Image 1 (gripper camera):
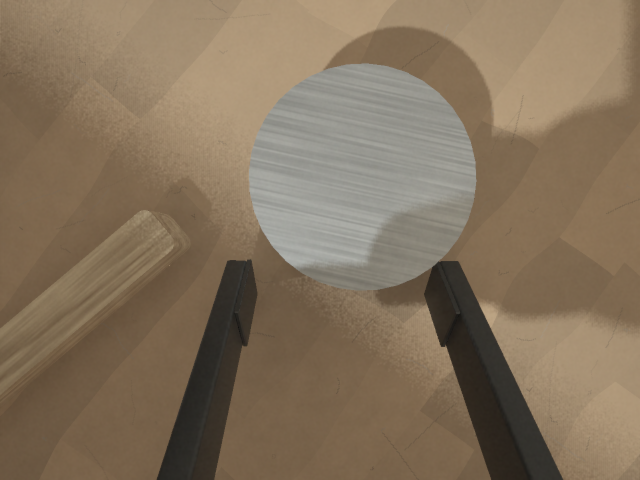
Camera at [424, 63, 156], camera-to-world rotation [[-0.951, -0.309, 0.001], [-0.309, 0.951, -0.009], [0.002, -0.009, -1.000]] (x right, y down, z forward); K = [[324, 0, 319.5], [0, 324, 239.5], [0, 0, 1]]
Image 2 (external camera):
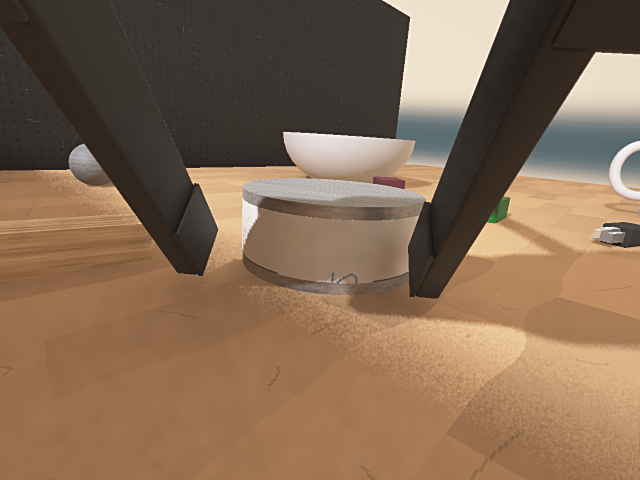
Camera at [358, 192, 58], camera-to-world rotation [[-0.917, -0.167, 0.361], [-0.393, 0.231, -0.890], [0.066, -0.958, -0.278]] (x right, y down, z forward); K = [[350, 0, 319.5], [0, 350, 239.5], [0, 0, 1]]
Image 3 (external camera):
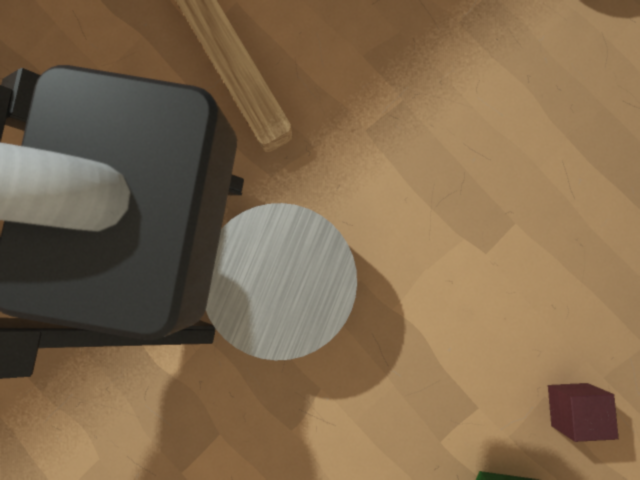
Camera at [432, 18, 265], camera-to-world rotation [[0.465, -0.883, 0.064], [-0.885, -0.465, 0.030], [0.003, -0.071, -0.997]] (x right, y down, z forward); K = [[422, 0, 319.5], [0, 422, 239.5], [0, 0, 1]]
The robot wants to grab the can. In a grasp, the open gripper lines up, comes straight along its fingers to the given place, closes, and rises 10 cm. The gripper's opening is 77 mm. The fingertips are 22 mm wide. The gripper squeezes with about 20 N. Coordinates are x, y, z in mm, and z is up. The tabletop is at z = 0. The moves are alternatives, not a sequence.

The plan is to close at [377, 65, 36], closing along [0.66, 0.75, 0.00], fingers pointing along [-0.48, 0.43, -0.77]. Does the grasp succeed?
No.

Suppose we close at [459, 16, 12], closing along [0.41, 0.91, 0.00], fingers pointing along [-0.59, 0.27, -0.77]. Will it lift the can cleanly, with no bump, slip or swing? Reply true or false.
false
